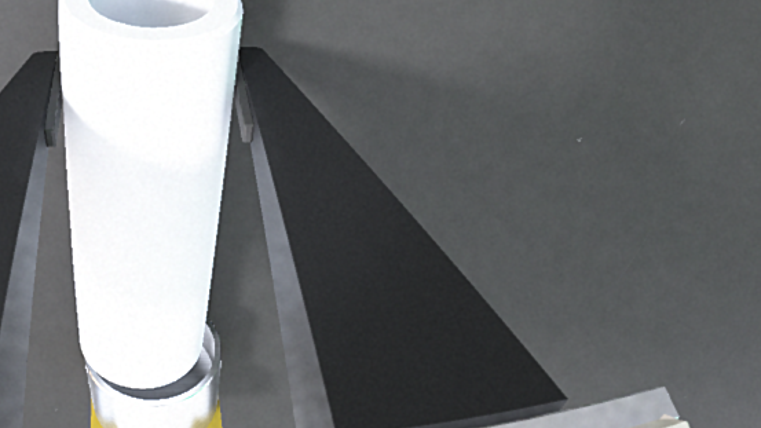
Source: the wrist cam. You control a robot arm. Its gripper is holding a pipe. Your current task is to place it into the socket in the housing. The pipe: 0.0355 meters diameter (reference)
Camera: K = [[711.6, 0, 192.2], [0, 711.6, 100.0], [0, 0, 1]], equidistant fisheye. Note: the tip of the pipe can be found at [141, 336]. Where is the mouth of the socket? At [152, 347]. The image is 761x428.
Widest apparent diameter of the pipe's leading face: 122 px
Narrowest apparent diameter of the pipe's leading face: 97 px
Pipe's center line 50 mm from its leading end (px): [144, 216]
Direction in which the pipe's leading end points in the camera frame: [-0.06, 0.81, 0.58]
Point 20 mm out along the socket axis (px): [150, 306]
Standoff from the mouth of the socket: 2 mm
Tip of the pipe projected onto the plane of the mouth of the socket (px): [141, 341]
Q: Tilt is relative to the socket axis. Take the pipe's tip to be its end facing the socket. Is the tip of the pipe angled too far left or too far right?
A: Too far left
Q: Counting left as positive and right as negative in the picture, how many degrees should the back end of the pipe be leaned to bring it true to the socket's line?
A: 3°
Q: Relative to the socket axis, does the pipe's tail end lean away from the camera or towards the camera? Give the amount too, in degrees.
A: 0°
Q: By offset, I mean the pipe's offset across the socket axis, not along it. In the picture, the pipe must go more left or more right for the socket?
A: More right
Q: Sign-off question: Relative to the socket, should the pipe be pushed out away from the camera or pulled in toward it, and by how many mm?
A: In toward the camera, 3 mm
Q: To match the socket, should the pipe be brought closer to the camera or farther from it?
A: Closer
